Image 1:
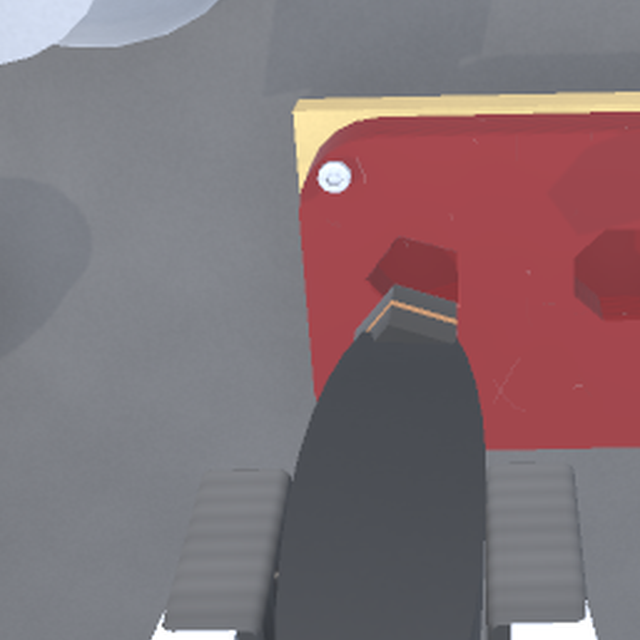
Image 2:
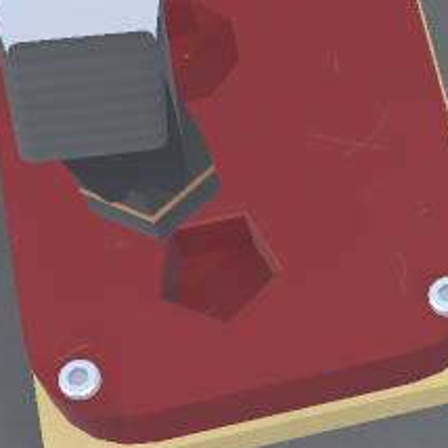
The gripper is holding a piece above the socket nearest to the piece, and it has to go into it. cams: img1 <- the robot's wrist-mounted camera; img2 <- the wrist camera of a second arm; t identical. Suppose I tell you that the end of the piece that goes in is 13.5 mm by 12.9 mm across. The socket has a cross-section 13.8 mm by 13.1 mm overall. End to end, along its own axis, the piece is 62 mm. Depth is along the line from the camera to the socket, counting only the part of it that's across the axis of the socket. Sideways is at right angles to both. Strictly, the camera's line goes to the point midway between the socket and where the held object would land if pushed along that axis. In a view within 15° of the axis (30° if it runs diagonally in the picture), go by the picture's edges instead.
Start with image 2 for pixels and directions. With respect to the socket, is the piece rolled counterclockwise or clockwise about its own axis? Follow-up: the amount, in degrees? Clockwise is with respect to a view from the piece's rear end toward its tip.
3° clockwise
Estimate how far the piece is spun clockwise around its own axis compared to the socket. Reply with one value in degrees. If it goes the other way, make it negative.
3
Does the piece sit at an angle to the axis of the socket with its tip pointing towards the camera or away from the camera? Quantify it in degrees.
0°
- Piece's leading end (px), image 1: (411, 328)
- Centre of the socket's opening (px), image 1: (417, 280)
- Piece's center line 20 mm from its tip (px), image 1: (400, 430)
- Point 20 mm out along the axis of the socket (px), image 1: (408, 361)
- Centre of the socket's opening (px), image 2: (216, 265)
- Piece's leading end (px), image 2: (155, 185)
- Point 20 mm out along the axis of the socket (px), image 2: (181, 169)
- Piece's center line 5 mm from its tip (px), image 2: (144, 159)
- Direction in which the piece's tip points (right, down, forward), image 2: [0.00, 0.40, 0.91]
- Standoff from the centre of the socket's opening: 17.5 mm
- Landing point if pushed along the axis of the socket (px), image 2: (187, 268)
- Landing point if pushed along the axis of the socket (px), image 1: (419, 260)
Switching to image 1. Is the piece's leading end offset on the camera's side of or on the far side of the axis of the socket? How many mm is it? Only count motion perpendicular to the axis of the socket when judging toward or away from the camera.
3.3 mm to the camera's side
